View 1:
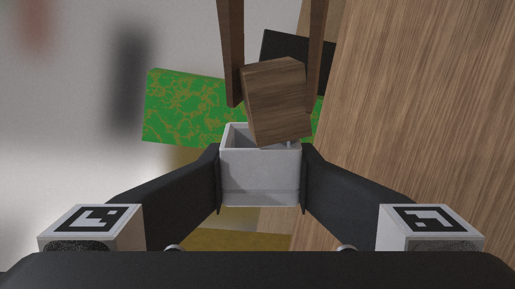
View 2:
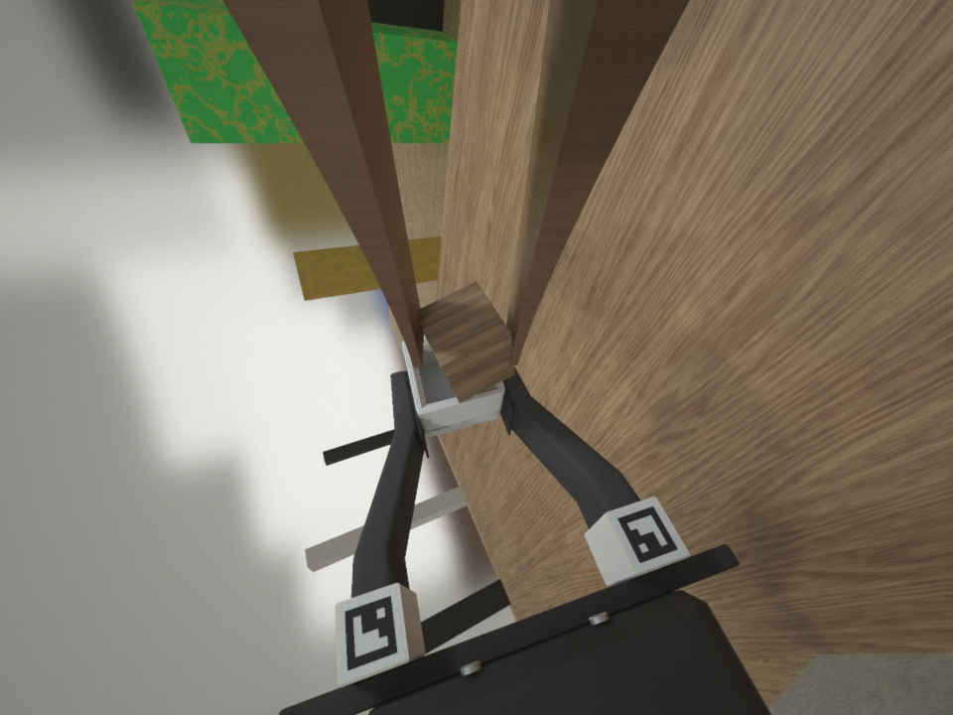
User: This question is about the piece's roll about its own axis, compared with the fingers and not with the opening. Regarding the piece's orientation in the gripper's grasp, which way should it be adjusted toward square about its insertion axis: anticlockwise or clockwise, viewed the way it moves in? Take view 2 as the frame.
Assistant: Clockwise
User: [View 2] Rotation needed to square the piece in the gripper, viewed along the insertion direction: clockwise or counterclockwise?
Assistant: Clockwise
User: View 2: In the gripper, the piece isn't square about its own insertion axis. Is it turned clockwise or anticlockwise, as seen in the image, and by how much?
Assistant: anticlockwise, 25°
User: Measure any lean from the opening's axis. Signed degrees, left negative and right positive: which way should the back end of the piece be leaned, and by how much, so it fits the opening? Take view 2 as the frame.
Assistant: +9°
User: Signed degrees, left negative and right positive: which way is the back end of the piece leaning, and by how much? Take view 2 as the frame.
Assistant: -9°
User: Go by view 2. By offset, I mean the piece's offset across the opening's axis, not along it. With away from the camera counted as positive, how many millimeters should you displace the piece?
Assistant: 2 mm
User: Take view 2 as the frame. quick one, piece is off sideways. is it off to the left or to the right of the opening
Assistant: to the right
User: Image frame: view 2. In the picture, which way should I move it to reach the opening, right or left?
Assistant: left
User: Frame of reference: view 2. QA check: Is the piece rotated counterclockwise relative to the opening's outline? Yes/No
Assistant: Yes
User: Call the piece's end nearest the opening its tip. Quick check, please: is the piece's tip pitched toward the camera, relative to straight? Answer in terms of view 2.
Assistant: No
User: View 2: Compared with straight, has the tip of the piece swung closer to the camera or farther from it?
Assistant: farther
